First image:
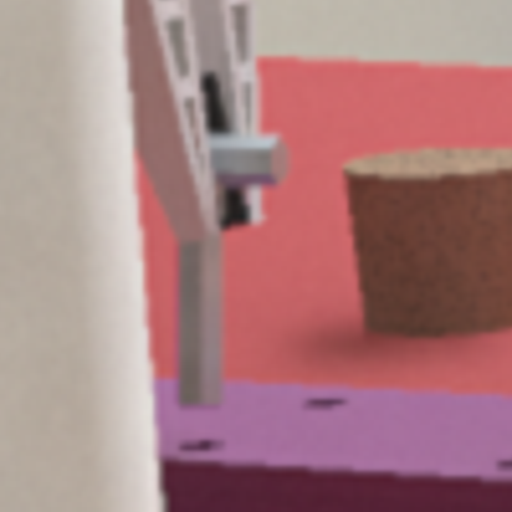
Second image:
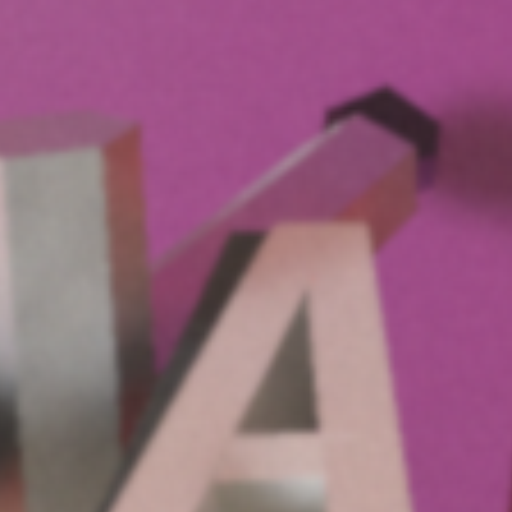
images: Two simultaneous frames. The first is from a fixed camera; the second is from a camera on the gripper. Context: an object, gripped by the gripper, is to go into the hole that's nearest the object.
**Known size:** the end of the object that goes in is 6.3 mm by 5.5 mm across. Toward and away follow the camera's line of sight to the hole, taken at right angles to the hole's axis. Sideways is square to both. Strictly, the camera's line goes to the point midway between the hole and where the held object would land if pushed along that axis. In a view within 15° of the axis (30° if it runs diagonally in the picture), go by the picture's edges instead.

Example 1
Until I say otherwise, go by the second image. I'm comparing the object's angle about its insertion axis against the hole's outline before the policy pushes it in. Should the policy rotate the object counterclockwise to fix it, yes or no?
No.
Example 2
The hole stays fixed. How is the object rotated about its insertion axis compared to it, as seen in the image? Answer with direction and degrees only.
counterclockwise 9.2 degrees
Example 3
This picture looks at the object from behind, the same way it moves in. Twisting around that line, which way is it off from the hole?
Counterclockwise.
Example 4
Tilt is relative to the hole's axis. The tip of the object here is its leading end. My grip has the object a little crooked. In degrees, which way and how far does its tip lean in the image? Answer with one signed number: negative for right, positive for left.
-8.8°
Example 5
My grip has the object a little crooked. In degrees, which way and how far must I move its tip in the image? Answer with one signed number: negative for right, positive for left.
8.8°
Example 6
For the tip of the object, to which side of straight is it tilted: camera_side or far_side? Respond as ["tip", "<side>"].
["tip", "camera_side"]
